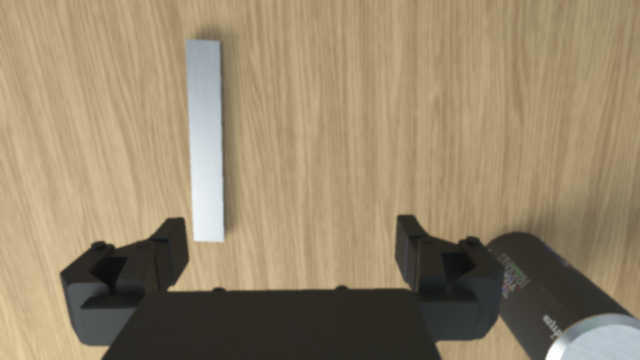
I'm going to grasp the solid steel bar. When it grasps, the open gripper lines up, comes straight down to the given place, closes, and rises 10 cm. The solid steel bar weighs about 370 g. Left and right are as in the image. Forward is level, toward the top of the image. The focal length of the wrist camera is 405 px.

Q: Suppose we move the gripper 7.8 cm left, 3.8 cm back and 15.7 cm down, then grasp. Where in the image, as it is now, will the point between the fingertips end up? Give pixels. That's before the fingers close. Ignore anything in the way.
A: (206, 197)

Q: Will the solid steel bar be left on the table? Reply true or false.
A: false

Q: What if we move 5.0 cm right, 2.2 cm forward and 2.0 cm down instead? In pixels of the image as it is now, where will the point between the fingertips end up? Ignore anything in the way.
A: (404, 173)

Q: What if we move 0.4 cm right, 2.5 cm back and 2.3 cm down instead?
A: (303, 264)

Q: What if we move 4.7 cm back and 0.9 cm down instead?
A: (294, 320)

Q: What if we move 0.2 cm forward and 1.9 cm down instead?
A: (293, 216)

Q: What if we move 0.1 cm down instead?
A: (292, 236)

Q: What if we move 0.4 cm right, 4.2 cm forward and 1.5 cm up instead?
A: (297, 148)

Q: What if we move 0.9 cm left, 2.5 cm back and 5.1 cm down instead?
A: (280, 240)

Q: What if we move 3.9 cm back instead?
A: (293, 317)
